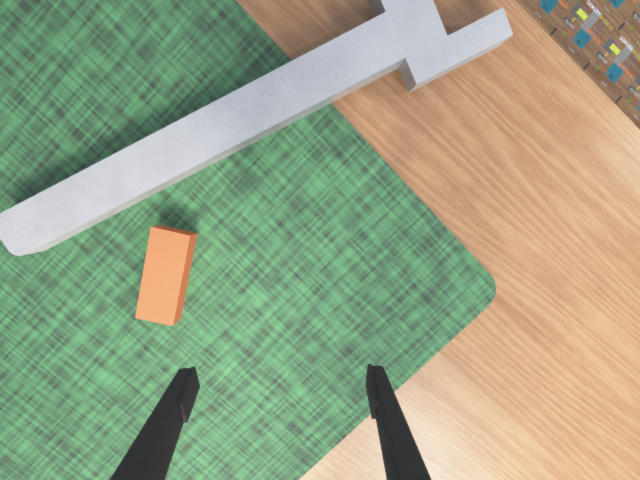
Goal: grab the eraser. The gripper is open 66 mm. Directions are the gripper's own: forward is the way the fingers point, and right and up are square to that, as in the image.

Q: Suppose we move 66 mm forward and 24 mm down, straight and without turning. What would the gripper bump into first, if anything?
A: The table

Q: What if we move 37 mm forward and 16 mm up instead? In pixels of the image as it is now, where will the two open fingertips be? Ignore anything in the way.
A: [217, 286] and [356, 285]

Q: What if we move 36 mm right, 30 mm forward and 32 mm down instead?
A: [294, 368] and [418, 366]

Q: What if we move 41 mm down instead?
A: [213, 438] and [358, 435]

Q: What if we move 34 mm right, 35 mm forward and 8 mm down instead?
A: [289, 326] and [418, 325]
